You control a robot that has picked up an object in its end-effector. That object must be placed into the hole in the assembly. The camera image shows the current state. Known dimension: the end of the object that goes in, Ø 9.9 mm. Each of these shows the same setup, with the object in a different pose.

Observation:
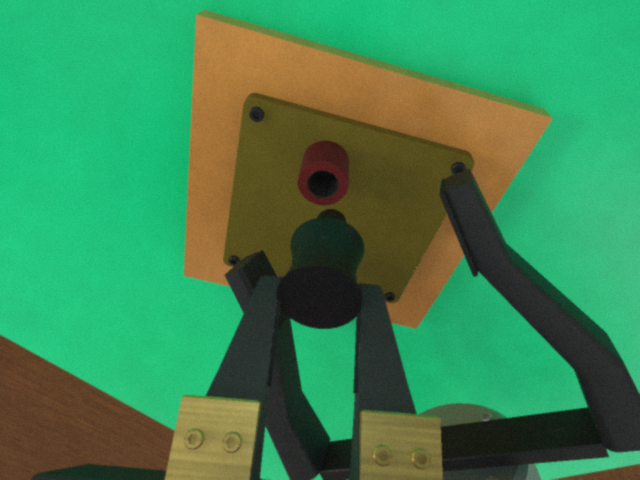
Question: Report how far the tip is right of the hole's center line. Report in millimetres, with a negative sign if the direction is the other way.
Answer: 4.3
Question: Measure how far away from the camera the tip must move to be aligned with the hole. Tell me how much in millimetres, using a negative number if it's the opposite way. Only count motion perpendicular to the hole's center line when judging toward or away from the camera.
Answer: -2.6
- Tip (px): [331, 219]
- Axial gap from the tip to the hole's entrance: 17.3 mm

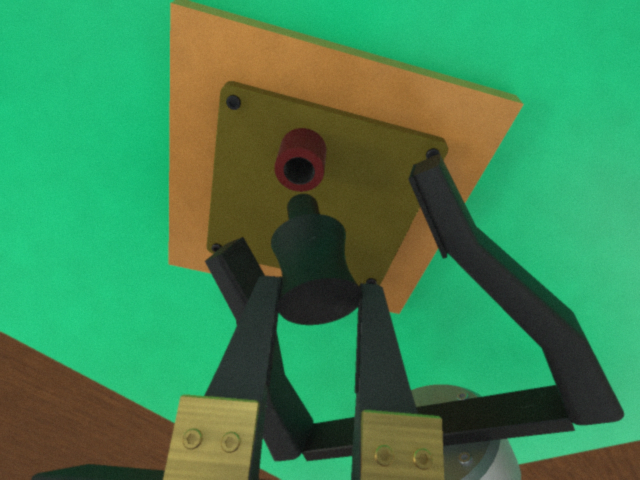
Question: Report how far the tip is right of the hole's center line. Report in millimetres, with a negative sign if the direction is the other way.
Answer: 2.8
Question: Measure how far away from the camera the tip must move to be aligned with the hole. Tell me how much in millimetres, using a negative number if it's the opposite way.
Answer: 2.7
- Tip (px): [301, 203]
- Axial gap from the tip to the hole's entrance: 23.8 mm

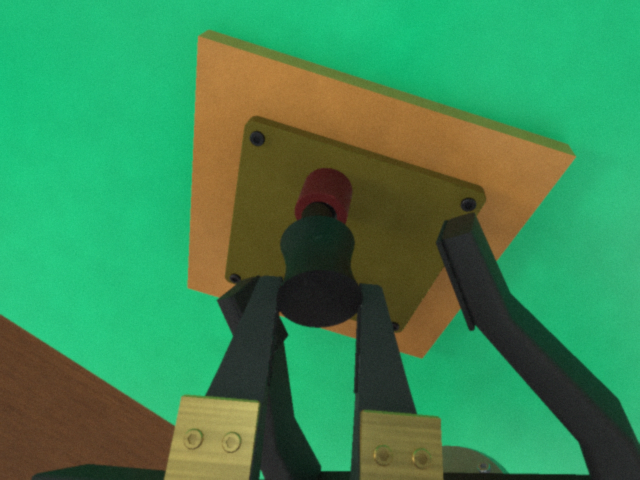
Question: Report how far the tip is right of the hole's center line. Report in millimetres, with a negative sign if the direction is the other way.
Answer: -1.5
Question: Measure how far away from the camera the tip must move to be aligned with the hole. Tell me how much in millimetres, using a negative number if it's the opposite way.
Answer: 4.2
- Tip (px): [316, 213]
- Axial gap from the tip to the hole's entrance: 5.4 mm

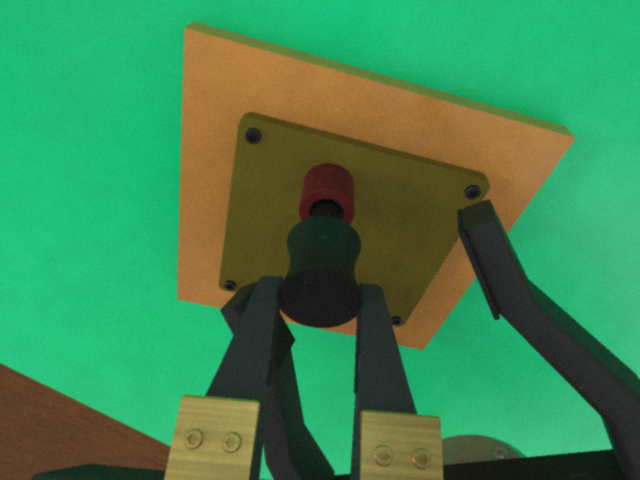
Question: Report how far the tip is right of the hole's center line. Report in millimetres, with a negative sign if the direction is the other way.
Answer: 0.0
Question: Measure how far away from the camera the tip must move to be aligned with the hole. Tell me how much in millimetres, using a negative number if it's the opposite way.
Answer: 0.0
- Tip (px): [326, 214]
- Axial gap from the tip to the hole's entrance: 0.9 mm

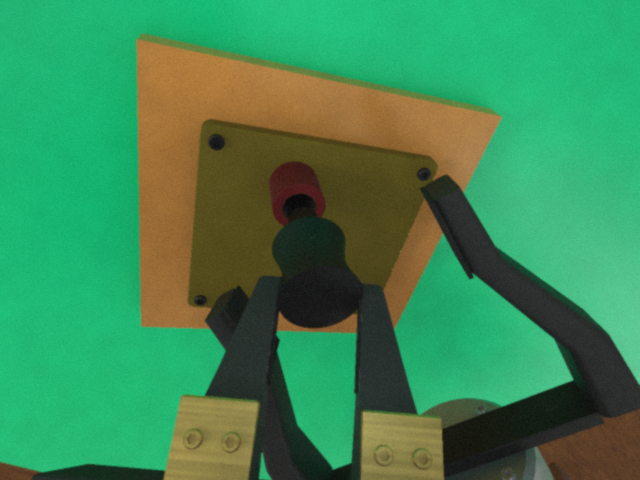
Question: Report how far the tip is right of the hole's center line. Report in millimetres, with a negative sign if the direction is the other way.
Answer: 0.2
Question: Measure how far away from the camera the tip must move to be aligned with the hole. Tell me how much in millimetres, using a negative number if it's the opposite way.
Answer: 0.1
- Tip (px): [302, 218]
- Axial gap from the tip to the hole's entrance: 6.6 mm

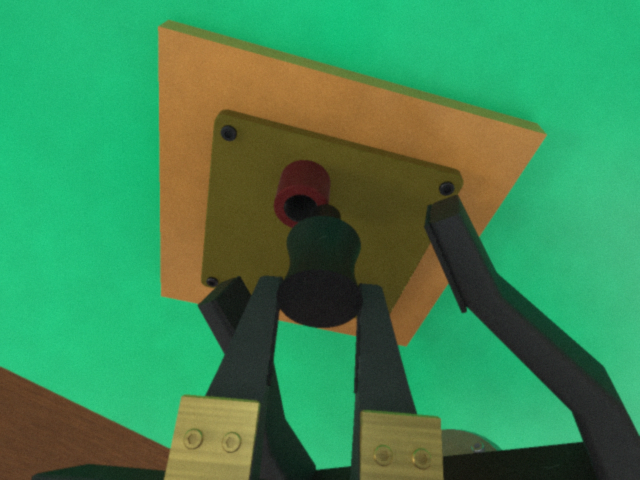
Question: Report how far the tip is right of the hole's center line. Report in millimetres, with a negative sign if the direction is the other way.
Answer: 8.5
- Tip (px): [325, 214]
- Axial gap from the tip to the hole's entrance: 2.8 mm

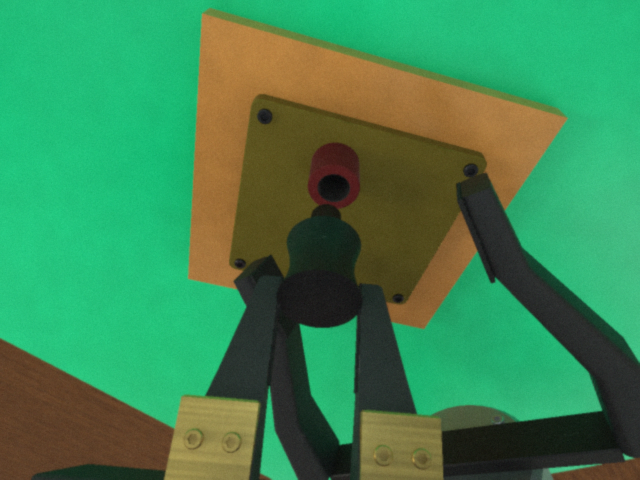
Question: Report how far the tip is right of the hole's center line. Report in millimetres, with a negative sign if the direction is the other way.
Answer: -1.8
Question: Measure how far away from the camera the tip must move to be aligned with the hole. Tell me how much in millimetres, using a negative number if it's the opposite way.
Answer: -1.5
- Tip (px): [326, 214]
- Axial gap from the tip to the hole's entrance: 13.8 mm

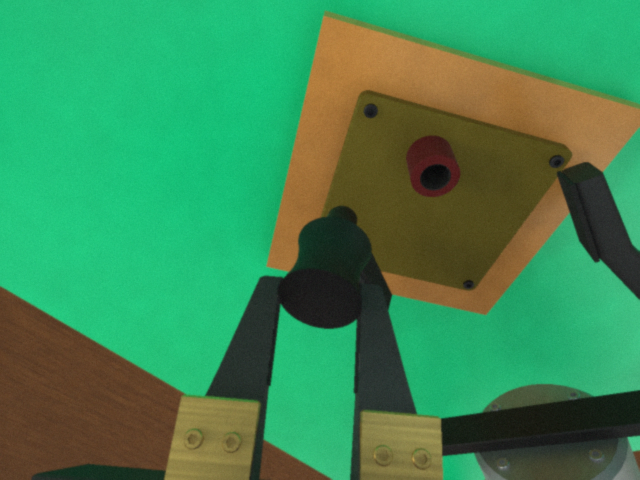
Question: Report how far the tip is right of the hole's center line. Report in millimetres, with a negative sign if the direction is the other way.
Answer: -33.4
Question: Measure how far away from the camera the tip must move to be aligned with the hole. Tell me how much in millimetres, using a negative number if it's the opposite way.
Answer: 9.1
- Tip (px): [343, 216]
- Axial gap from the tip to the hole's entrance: 28.8 mm
